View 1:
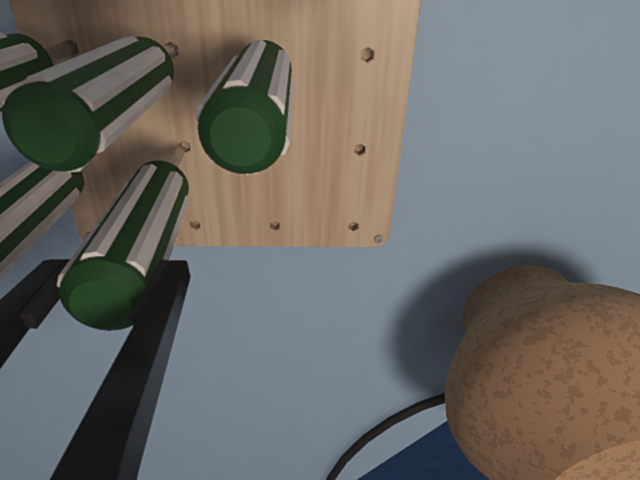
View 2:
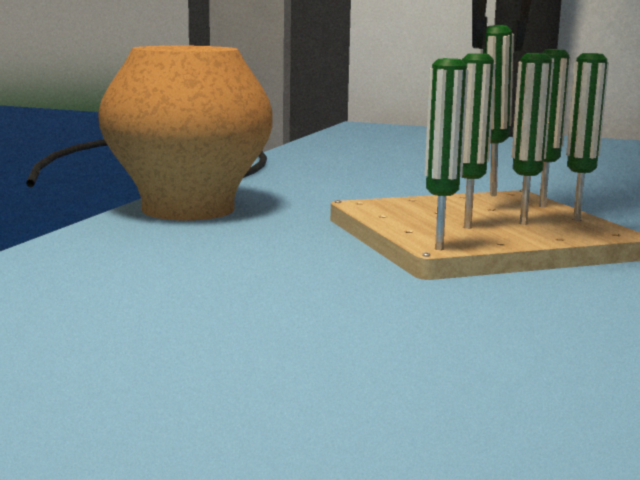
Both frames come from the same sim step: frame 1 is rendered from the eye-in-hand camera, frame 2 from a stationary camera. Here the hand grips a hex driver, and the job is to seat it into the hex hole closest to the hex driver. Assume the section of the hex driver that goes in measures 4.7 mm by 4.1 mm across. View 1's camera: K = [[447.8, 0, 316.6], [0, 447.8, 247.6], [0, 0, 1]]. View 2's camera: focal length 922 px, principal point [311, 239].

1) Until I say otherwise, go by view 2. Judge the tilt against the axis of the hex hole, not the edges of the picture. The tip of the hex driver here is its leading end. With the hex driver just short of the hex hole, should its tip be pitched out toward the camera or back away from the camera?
Out toward the camera

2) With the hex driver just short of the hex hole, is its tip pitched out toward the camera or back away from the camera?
Back away from the camera

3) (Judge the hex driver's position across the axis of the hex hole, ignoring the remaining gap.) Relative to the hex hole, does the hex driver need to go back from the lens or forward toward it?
Back from the lens, 1.1 mm.

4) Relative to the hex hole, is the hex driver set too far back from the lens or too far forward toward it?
Too far forward toward the lens, 1.1 mm.
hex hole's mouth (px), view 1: [184, 147]
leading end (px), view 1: [178, 152]
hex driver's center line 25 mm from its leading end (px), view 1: [168, 171]
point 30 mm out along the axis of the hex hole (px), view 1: [167, 174]
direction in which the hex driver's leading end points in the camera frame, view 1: [-0.12, -0.48, 0.87]
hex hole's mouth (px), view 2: [491, 209]
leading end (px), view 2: [493, 195]
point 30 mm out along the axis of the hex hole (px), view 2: [494, 164]
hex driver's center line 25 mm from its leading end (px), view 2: [494, 158]
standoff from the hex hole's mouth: 0.97 cm
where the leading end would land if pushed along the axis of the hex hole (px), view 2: [492, 210]
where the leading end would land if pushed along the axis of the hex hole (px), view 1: [183, 144]
